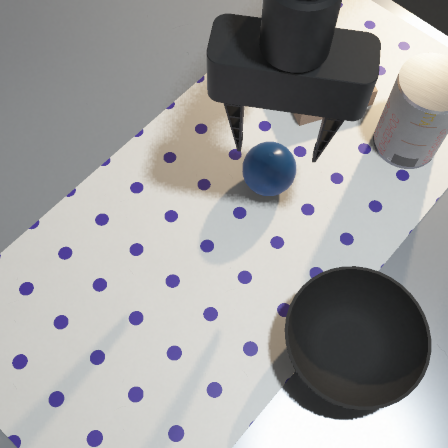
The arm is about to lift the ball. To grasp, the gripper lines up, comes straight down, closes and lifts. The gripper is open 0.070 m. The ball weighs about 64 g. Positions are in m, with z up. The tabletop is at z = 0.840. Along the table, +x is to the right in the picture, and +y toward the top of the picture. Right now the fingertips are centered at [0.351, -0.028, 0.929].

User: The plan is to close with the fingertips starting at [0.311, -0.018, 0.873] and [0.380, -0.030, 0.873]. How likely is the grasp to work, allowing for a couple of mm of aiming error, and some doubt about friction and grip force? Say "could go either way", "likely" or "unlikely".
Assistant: likely
